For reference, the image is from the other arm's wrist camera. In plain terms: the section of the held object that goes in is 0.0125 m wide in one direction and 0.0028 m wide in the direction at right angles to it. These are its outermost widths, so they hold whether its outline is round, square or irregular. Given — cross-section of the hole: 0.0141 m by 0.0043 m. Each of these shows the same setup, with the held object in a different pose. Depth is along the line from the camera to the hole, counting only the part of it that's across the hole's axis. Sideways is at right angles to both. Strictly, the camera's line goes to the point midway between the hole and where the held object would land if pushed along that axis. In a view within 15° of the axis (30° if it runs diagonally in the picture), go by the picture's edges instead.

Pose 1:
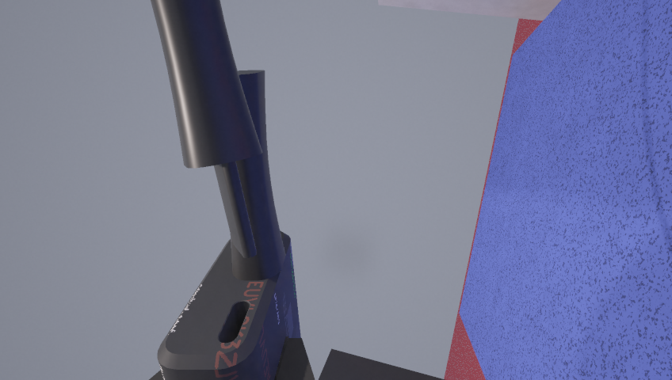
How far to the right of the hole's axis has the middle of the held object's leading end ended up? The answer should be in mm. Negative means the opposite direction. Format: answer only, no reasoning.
4.7
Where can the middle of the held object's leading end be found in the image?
(244,248)
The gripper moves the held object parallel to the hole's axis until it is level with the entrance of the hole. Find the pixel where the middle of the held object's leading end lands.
(256,323)

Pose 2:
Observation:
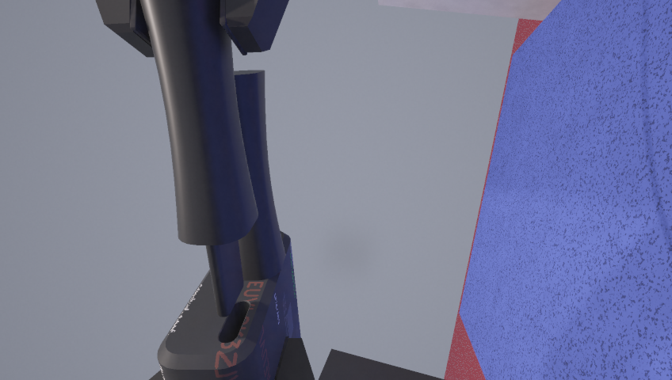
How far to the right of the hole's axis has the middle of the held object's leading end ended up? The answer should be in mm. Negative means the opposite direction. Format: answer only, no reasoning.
0.1
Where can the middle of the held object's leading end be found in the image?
(231,299)
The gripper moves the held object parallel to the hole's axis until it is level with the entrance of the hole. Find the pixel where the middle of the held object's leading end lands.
(235,320)

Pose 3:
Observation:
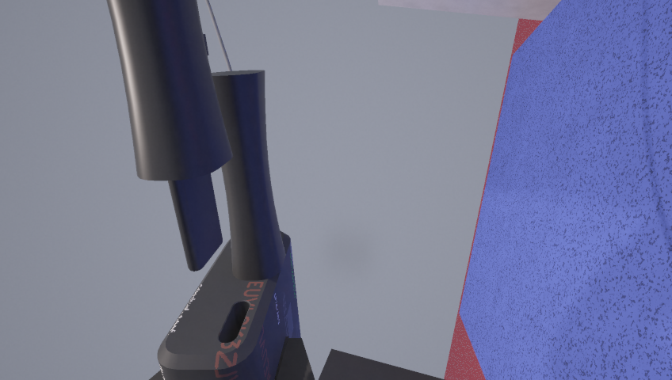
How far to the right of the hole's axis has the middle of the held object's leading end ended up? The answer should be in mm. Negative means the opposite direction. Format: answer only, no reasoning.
-3.1
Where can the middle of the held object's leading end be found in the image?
(207,254)
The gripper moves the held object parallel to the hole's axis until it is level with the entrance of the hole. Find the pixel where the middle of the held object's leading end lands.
(223,332)

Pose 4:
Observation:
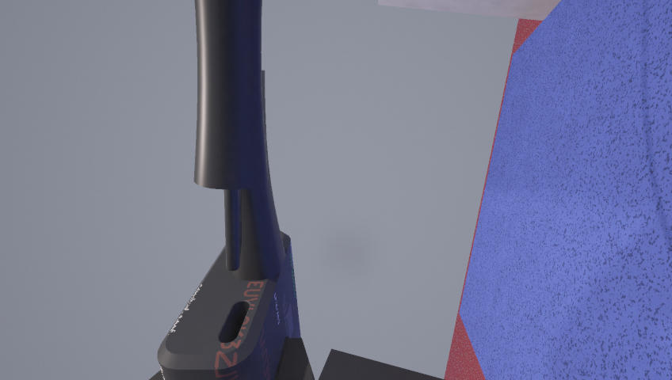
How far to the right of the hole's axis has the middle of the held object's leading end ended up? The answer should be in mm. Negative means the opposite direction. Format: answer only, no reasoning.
2.4
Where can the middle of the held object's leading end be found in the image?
(234,256)
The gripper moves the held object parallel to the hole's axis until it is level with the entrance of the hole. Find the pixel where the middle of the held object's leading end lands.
(244,313)

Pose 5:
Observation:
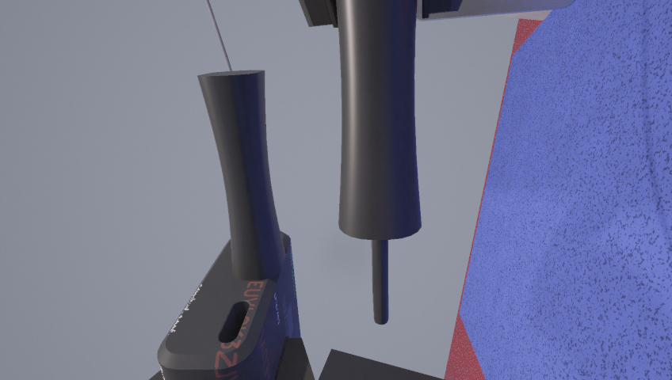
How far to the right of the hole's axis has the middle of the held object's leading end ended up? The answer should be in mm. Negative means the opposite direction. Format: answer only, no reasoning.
31.7
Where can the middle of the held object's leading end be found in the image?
(379,303)
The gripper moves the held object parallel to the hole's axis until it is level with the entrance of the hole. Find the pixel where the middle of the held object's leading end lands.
(379,345)

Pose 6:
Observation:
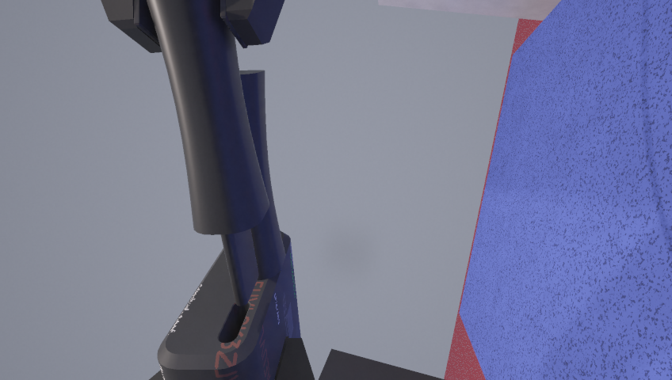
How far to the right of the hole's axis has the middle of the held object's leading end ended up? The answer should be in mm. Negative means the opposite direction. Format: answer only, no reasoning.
4.1
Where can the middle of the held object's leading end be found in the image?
(248,289)
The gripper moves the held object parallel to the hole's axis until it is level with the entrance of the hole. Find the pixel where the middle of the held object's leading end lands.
(252,313)

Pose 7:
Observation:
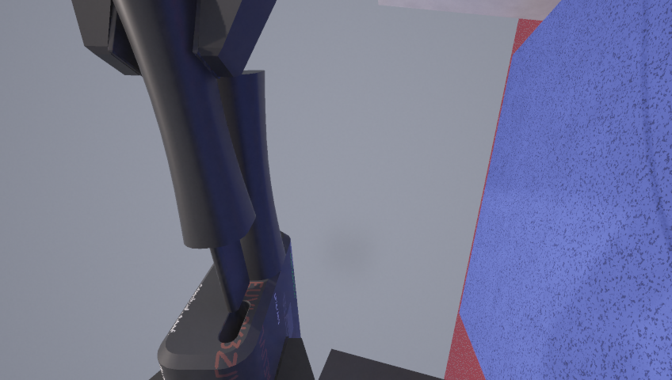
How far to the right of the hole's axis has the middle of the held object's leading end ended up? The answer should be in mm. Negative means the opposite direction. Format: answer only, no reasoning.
2.0
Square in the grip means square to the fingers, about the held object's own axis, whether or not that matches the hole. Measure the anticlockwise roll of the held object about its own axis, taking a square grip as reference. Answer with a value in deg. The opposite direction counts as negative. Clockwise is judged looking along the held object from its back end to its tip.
0
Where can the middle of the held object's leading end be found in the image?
(239,295)
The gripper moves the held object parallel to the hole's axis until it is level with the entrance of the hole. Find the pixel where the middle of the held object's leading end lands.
(240,303)

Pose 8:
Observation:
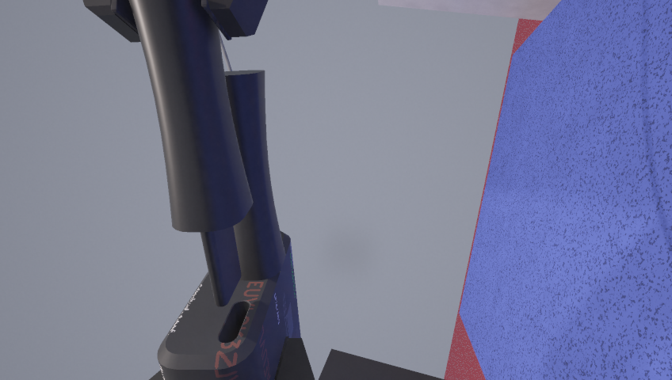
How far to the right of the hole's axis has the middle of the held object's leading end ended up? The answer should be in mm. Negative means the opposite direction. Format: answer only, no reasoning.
0.0
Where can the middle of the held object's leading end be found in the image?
(229,289)
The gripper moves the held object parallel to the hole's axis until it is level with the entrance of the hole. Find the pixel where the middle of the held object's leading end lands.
(234,319)
